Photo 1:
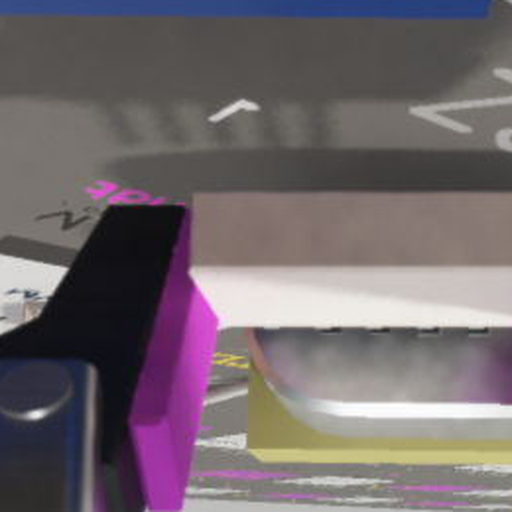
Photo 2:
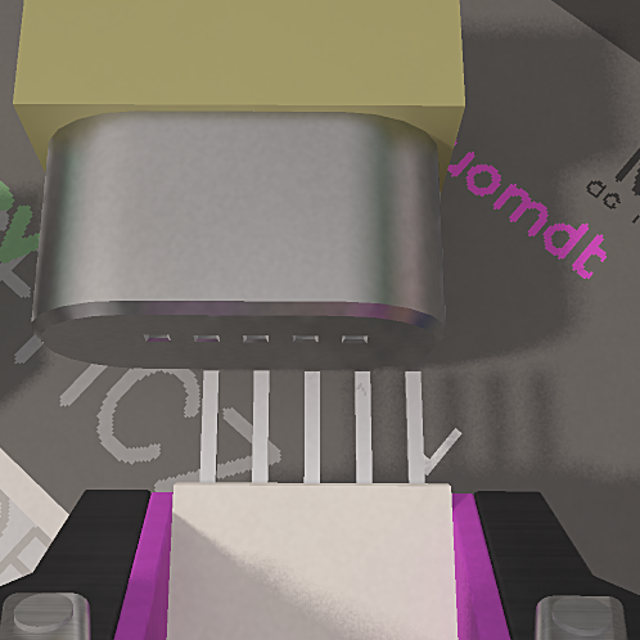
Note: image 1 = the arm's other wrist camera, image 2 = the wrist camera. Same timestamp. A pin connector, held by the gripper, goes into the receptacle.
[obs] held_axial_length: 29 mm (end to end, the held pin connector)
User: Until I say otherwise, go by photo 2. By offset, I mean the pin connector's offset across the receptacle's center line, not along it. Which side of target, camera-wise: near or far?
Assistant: Near.
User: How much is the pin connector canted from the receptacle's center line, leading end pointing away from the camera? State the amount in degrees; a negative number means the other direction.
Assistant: 0.0
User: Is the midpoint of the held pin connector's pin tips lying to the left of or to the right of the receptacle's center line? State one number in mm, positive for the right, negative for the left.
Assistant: 5.8
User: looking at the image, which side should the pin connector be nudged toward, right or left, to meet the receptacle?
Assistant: left
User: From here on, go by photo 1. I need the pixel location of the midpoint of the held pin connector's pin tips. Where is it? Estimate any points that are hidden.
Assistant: [374, 321]
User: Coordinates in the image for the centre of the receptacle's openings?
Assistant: [429, 323]
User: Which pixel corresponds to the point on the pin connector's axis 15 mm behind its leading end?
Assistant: [374, 282]
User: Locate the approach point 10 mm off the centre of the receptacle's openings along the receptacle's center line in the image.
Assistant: [435, 300]
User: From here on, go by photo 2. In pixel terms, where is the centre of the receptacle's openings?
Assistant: [255, 338]
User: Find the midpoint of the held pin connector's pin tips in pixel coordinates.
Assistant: [312, 373]
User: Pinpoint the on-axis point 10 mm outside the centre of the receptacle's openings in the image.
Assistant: [254, 436]
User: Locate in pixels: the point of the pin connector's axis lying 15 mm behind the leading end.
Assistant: [312, 526]
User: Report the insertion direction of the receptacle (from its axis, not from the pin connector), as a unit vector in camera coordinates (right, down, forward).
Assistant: [0.01, -0.91, 0.41]
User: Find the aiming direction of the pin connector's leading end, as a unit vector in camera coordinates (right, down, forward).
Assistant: [0.01, -0.91, 0.41]
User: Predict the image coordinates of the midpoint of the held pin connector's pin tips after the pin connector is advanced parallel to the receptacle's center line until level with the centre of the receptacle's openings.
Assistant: [312, 337]
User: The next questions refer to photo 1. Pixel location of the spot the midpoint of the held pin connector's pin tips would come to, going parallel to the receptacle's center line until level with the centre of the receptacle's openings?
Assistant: [374, 329]
